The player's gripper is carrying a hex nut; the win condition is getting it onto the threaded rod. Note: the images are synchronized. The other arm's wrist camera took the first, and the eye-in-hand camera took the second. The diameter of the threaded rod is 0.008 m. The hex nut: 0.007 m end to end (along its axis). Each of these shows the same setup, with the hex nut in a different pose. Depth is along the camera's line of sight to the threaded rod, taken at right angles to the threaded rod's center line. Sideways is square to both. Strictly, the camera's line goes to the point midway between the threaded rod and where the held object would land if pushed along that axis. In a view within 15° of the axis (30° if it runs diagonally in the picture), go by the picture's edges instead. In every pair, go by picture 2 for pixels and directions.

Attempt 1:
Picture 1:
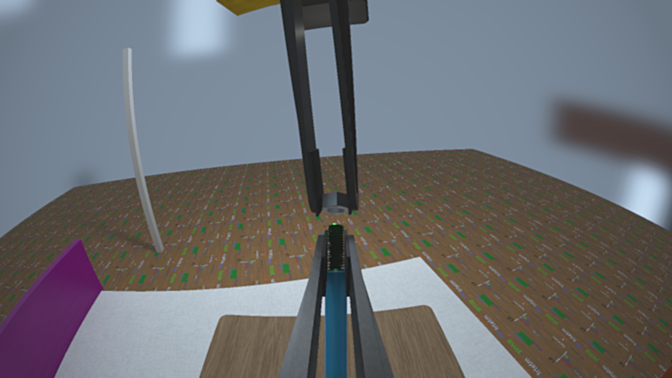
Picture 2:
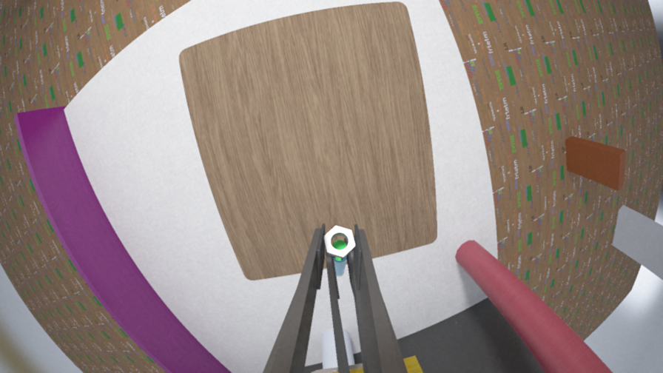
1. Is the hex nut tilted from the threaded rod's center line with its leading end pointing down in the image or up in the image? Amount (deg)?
0 degrees

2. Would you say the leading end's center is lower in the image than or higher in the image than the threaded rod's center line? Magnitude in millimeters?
0 mm

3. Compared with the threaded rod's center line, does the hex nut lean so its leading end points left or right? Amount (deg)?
0 degrees

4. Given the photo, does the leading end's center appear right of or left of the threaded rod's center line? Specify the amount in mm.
0 mm
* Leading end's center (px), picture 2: (339, 244)
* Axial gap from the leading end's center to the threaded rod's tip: 8 mm

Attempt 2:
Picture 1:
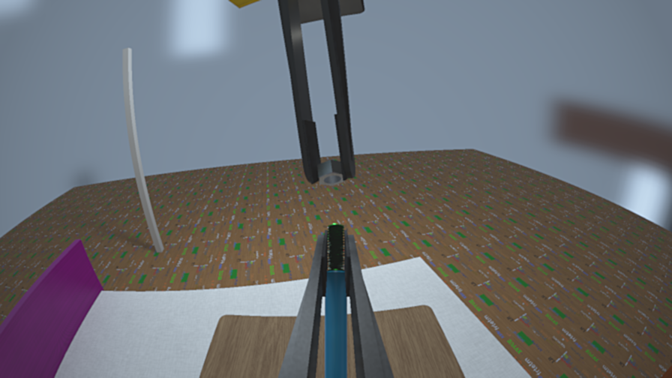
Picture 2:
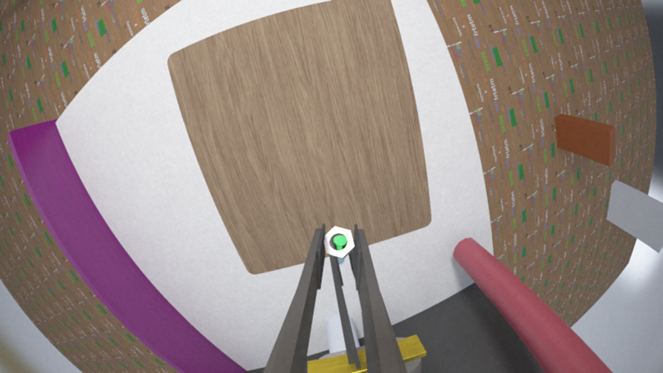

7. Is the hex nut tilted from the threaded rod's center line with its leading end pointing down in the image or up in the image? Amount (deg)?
0 degrees

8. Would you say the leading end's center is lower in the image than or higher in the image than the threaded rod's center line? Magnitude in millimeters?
Lower, 6 mm

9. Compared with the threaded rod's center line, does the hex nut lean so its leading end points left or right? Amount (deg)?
Right, 7 degrees

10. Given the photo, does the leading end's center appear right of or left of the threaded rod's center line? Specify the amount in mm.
0 mm
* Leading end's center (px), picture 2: (340, 244)
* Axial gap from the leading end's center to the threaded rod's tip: 21 mm

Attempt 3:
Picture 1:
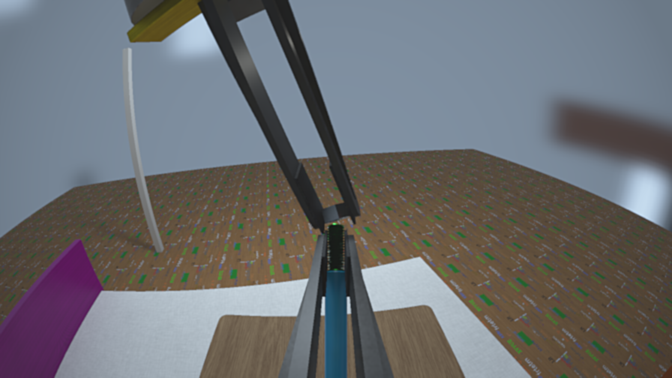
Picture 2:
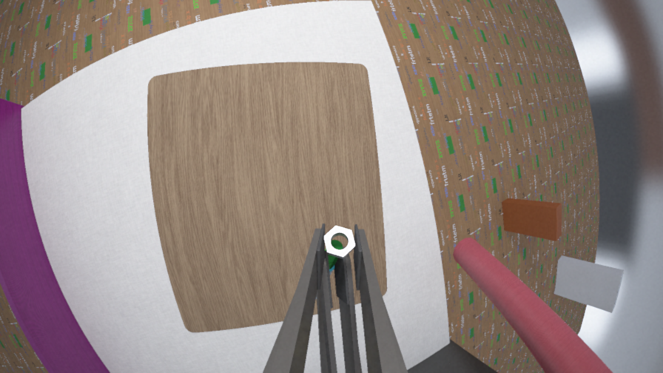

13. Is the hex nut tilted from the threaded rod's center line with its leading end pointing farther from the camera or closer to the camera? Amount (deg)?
Farther, 21 degrees

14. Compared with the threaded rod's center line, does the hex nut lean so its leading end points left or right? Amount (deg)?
Right, 5 degrees

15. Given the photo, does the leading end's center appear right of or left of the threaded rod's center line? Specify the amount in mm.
Right, 1 mm
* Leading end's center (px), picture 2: (339, 244)
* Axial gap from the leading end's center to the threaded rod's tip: 3 mm

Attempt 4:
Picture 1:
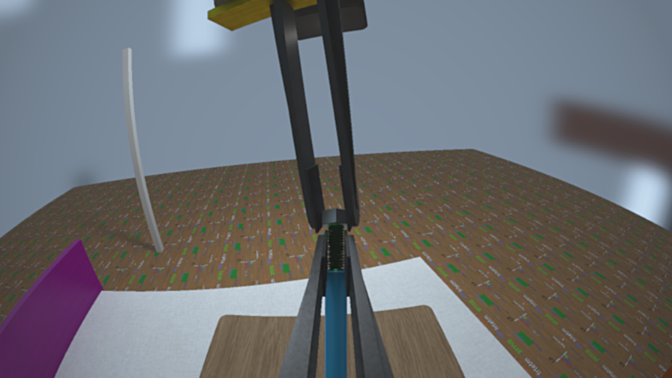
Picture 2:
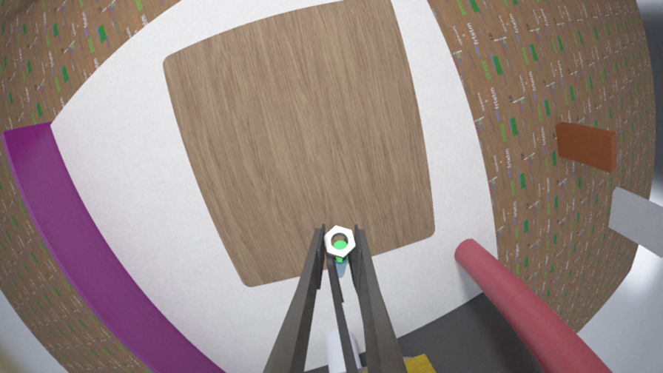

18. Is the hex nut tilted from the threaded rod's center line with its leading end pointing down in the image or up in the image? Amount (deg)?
0 degrees

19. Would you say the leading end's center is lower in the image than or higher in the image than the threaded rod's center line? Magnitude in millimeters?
Higher, 2 mm

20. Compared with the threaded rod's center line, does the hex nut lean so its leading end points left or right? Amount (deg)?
0 degrees

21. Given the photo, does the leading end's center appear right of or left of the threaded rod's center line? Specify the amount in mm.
0 mm
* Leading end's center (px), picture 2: (339, 244)
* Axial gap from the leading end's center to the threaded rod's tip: 0 mm
